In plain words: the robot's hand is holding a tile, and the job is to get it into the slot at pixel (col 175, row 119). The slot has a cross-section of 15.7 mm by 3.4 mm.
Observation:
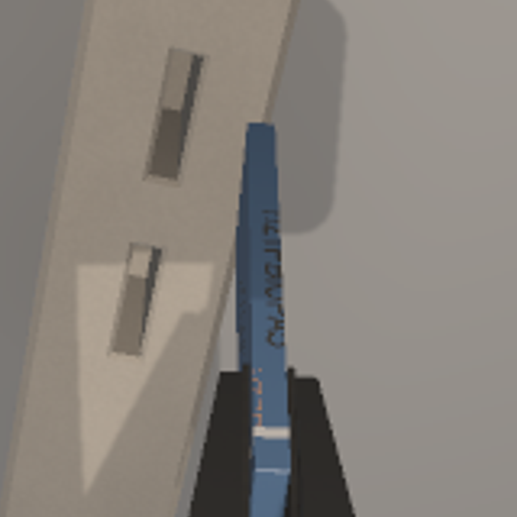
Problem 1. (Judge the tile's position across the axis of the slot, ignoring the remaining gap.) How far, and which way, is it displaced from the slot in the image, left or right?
9.0 mm right
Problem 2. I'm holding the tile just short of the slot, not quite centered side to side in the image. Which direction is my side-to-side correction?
Leftward.
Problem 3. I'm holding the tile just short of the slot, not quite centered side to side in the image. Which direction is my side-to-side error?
Rightward.
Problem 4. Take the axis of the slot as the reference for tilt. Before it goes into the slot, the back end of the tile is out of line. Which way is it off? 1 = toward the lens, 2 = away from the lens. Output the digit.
2
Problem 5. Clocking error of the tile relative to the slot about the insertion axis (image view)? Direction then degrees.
CCW 7 deg
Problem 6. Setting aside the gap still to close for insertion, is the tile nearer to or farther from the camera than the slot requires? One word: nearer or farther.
farther
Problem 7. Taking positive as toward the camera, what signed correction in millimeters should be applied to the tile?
+2.8 mm
